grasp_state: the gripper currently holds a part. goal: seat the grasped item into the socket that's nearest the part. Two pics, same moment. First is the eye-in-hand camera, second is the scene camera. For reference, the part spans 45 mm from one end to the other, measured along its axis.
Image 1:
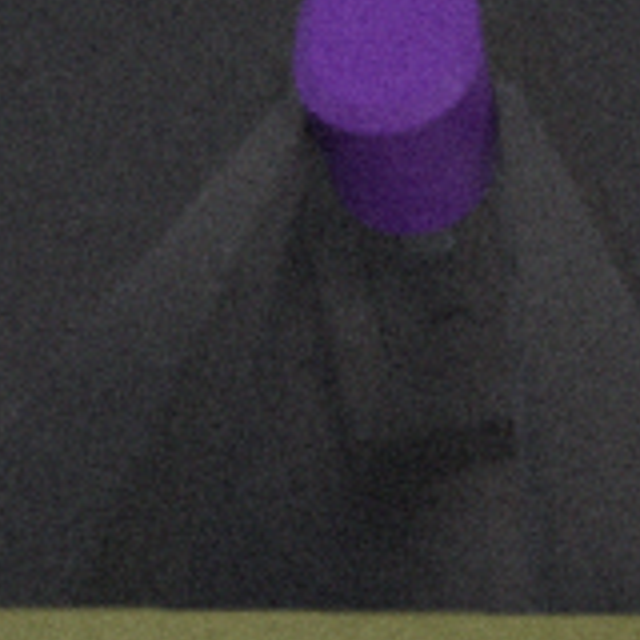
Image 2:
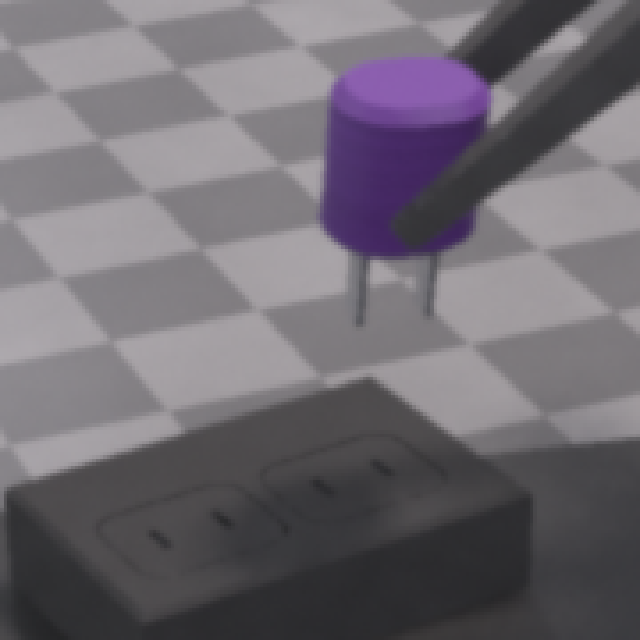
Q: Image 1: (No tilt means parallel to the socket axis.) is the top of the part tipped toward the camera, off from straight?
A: yes
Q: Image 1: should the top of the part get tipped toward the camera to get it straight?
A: no
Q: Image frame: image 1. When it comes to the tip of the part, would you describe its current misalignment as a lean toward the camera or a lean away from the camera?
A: Away
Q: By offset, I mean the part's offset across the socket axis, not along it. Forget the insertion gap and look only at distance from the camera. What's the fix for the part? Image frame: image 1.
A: Move it away from the camera.
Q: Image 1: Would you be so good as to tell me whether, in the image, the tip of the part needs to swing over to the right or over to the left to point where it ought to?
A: It needs to swing 6° over to the left.
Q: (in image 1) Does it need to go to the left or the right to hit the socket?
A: right
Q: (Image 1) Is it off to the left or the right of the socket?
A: left
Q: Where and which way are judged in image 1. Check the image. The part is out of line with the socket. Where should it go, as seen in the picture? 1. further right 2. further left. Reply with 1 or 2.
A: 1
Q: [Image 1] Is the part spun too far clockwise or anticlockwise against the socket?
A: clockwise
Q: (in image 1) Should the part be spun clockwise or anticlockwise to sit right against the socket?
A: anticlockwise
